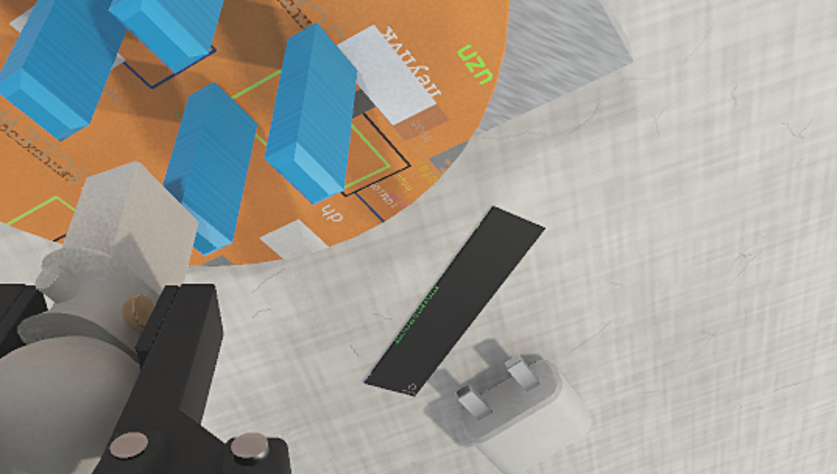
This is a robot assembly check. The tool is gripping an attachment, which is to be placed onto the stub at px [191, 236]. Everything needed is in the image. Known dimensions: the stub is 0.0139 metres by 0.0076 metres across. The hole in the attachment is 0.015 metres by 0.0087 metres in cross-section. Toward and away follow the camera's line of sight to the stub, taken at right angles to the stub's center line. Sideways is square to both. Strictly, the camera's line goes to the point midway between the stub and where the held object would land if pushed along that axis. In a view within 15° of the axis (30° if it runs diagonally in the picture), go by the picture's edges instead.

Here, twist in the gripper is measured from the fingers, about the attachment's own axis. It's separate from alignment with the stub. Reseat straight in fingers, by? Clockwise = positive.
+23°

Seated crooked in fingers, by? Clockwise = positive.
-23°

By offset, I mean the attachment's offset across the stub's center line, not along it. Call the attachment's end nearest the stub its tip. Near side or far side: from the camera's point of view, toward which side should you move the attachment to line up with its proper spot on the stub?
Far side

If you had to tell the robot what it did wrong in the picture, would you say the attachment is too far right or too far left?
I'd say it's too far left.

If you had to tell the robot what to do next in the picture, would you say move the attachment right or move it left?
I'd say move it right.

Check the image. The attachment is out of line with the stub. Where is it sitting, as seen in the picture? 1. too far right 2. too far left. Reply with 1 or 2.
2

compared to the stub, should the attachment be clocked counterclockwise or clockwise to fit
counterclockwise

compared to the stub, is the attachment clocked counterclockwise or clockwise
clockwise

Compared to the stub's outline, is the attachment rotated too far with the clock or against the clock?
with

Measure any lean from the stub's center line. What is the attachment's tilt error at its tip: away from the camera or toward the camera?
The tip is off by 2° toward the camera.
